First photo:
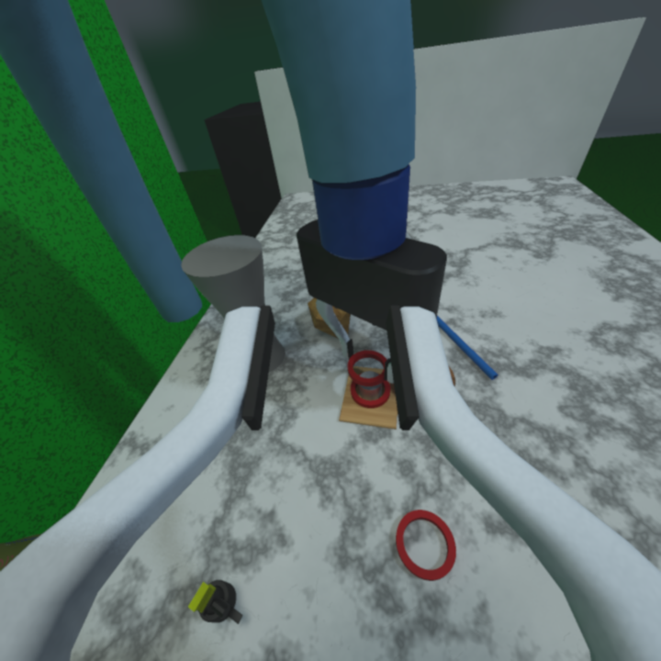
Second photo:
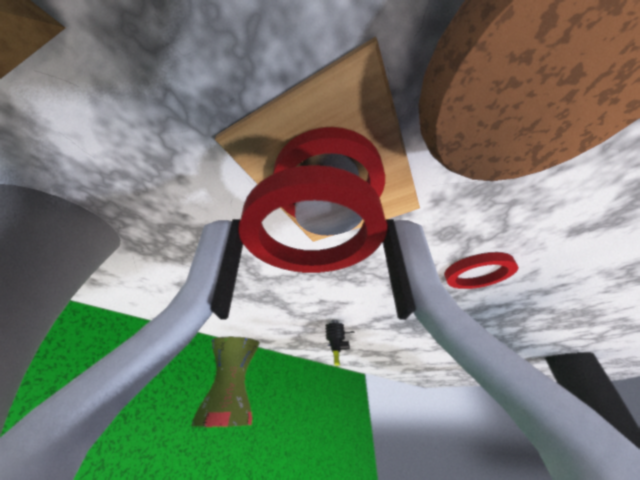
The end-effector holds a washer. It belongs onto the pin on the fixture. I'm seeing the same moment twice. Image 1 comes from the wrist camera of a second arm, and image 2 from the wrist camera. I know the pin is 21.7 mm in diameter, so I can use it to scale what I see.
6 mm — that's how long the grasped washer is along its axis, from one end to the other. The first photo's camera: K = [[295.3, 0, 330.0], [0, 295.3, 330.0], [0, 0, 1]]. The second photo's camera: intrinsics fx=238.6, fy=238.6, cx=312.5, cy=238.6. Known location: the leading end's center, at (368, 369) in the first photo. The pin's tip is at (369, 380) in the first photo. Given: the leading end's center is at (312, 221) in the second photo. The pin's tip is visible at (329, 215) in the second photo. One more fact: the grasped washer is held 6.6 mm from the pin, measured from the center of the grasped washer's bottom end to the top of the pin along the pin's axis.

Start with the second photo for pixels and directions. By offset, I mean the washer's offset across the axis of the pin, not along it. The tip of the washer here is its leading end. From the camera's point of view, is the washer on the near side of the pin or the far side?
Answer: The near side.
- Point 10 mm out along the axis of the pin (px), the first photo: (369, 373)
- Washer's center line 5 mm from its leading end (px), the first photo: (368, 366)
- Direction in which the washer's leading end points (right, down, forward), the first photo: [0.09, 0.72, 0.69]
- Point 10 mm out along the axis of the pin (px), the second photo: (331, 241)
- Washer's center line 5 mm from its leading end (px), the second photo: (313, 235)
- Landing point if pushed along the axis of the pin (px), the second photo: (312, 204)
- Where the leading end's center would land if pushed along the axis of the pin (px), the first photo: (368, 374)
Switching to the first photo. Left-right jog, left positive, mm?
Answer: -1.4 mm
